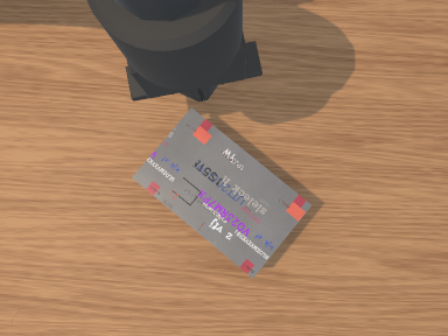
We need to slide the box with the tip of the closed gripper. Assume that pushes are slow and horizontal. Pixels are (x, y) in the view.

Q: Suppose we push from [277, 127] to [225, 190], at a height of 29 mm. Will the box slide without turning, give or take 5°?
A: Yes.
